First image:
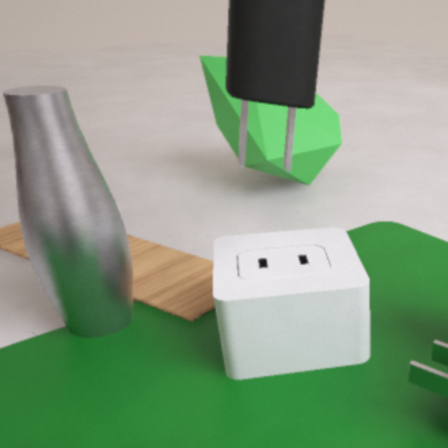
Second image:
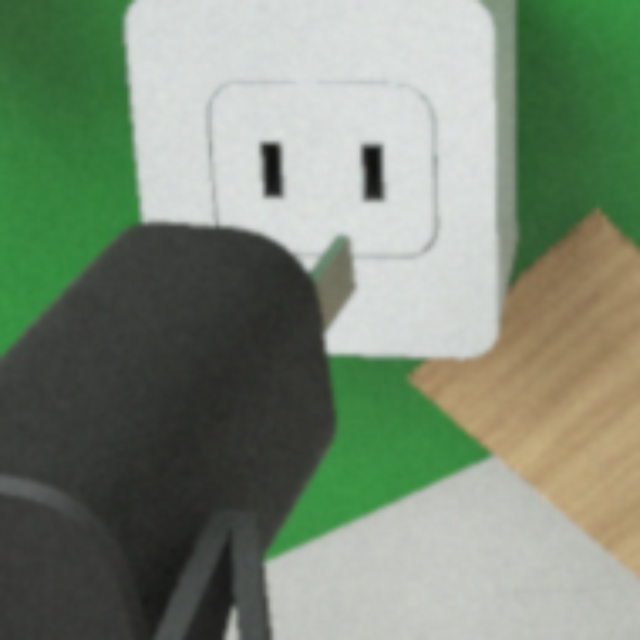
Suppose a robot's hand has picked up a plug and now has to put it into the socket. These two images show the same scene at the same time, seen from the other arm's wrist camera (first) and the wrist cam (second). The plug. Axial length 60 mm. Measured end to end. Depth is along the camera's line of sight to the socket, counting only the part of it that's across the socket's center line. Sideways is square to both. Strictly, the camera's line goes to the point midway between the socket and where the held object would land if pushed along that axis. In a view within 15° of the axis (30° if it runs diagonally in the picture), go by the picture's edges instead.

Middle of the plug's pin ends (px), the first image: (264, 167)
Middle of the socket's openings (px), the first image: (283, 261)
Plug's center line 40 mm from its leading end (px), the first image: (275, 10)
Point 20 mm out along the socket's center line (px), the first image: (277, 200)
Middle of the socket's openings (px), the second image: (322, 171)
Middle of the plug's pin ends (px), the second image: (291, 255)
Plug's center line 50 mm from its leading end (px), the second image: (70, 546)
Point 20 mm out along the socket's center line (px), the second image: (287, 236)
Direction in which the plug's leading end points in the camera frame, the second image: [0.17, -0.43, 0.89]
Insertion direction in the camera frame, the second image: [-0.01, -0.36, 0.93]
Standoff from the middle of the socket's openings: 30.9 mm
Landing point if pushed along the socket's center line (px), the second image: (345, 152)
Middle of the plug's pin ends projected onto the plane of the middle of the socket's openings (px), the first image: (274, 265)
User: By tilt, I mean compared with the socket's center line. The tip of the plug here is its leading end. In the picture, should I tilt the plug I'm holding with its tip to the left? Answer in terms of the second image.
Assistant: Yes
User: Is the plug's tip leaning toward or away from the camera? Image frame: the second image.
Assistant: It's leaning toward the camera.
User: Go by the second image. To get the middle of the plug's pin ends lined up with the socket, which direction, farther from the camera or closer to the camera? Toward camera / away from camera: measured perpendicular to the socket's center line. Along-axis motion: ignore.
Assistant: Farther
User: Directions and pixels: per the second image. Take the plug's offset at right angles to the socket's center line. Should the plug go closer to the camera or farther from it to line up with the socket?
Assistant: Farther
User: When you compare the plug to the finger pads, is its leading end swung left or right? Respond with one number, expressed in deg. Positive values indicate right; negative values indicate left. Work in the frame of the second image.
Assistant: 9.7
